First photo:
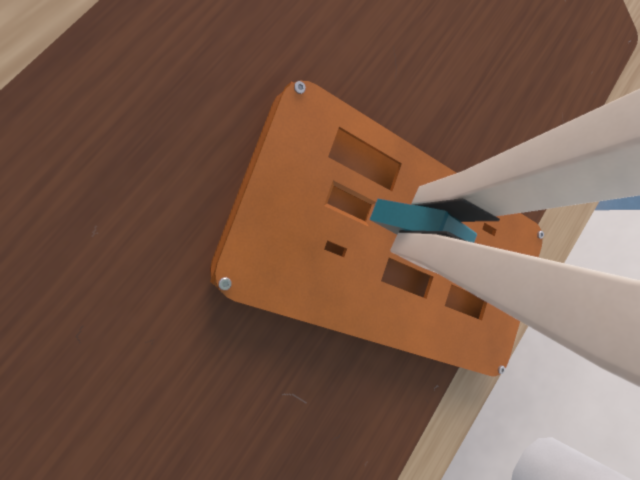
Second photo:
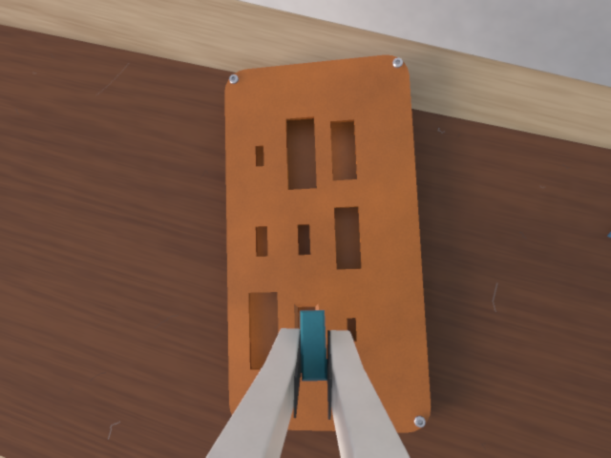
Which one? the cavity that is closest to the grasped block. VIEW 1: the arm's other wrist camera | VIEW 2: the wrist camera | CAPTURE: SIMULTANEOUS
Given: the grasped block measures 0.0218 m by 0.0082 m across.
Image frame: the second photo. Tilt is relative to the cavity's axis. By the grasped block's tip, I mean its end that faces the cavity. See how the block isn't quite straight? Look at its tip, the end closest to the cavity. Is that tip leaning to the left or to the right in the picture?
Left
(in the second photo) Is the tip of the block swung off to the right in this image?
No.
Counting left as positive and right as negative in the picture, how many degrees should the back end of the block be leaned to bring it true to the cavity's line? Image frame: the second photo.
4°
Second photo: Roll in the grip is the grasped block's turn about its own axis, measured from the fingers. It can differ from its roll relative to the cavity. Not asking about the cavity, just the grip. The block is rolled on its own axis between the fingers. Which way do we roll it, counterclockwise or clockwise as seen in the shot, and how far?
Clockwise, 4°
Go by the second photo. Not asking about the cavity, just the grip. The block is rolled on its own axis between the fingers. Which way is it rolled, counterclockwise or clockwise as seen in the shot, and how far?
Counterclockwise, 4°
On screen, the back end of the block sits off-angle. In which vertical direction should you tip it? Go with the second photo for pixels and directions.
Down
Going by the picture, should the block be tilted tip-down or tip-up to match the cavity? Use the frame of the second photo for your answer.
tip-up
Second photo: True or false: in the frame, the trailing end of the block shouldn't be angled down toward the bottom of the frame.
False
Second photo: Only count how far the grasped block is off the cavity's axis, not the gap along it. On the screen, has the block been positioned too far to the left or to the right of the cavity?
It has been positioned too far to the right.
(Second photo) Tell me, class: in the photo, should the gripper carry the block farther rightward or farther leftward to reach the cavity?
It should carry it farther leftward.
